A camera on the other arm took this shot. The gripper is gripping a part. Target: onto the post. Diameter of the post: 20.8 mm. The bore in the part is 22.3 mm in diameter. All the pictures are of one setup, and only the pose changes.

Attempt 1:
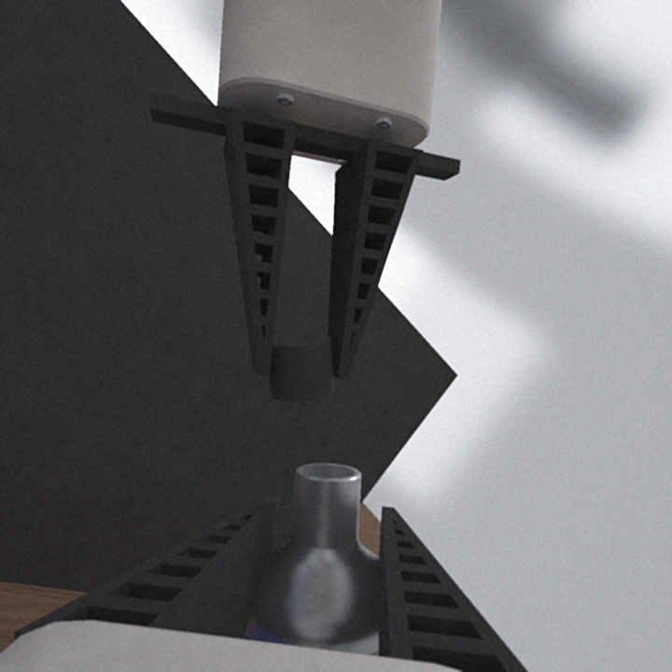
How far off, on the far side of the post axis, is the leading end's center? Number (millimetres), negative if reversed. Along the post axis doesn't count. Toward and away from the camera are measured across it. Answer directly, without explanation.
32
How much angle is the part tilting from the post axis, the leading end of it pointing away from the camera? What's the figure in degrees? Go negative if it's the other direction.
12.3
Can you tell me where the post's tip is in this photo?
(328, 471)

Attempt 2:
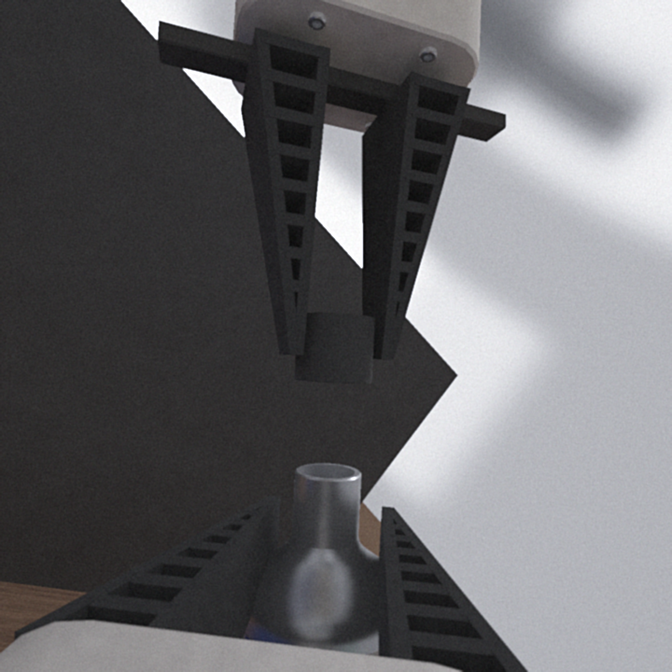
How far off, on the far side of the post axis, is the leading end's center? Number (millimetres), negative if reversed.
0
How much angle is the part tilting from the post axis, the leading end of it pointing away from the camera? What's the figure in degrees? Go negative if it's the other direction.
0.0
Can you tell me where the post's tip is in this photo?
(328, 471)

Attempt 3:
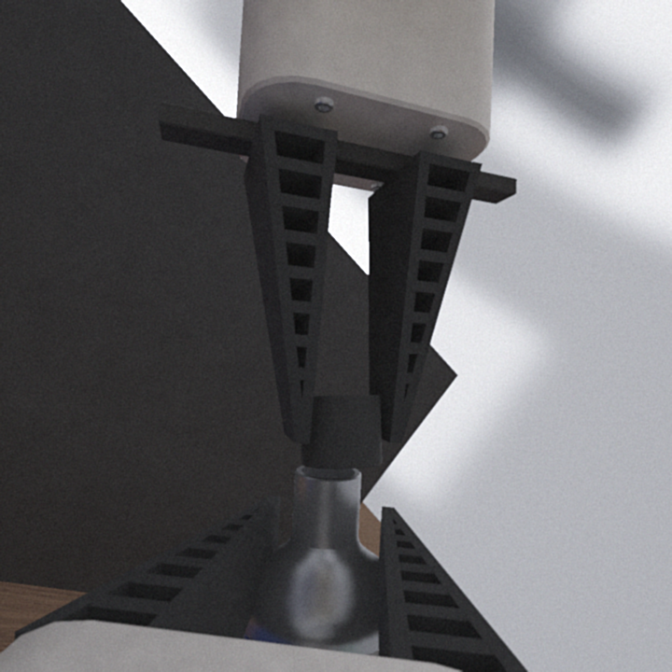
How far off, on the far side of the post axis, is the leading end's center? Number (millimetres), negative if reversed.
-3
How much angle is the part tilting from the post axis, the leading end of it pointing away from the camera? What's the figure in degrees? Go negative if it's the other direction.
-5.7
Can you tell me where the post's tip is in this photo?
(328, 471)

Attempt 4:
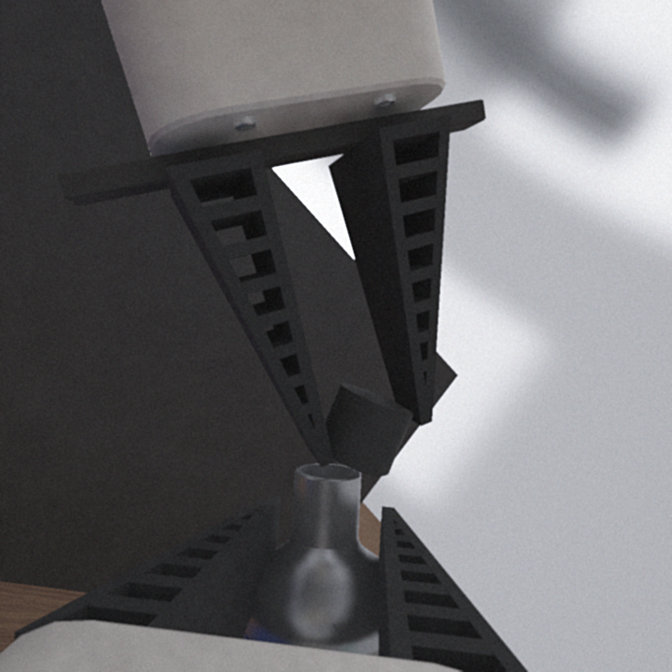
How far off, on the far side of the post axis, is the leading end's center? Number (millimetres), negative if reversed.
2
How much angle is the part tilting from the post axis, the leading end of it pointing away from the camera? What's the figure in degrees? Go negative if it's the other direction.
3.7
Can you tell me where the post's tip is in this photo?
(328, 471)

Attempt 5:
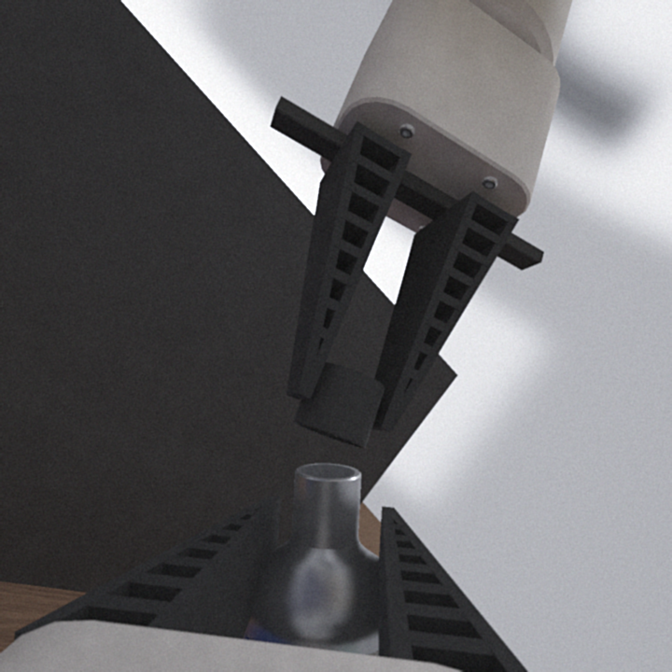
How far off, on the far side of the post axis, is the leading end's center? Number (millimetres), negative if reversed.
2
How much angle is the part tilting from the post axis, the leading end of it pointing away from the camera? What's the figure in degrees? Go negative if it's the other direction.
-12.9
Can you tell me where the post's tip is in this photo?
(328, 471)

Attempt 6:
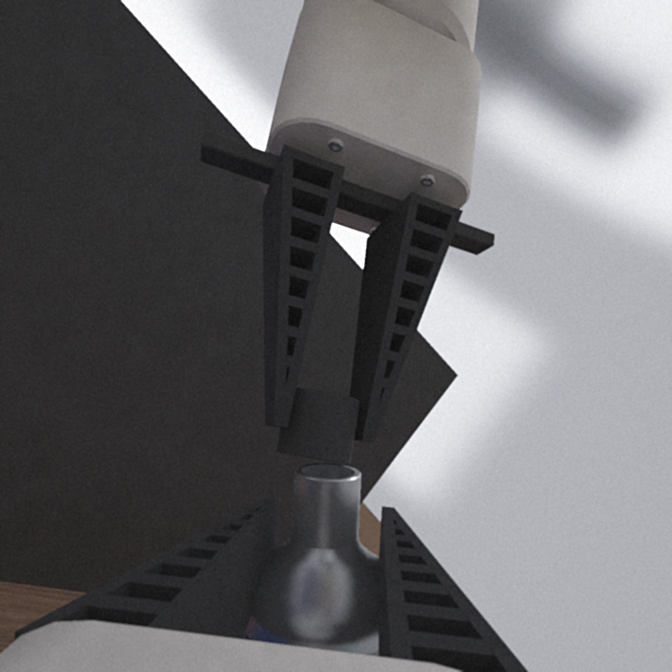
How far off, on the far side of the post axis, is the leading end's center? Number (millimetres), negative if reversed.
5
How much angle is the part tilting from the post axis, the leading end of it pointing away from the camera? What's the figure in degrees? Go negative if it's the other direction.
-11.2
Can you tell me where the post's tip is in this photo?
(328, 471)

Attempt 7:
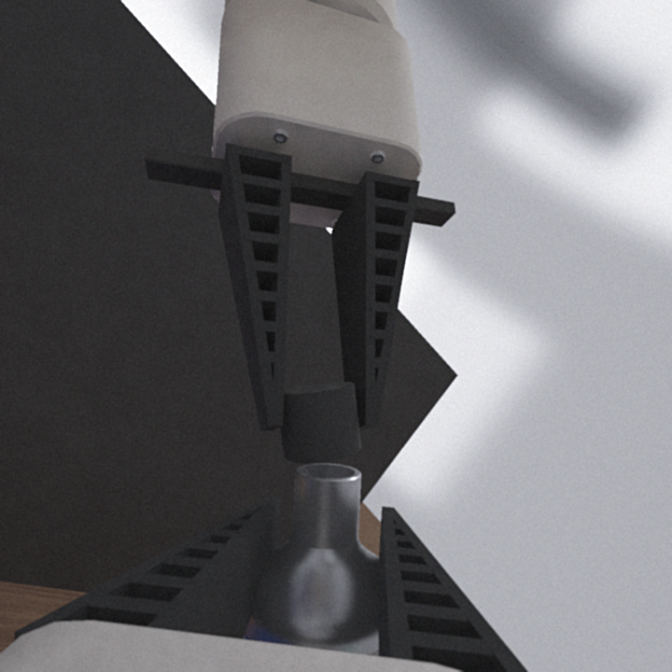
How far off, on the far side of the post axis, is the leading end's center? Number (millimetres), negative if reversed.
1
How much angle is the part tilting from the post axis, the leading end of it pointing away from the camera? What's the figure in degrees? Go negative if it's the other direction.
2.8
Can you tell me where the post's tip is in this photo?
(328, 471)

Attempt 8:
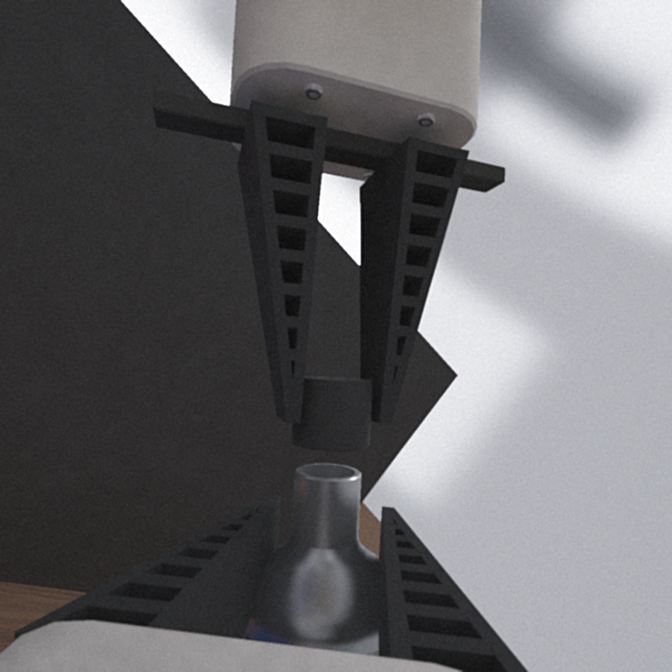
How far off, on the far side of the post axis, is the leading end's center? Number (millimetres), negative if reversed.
0
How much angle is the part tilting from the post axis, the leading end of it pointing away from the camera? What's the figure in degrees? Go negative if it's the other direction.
0.0
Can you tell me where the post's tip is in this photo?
(328, 471)
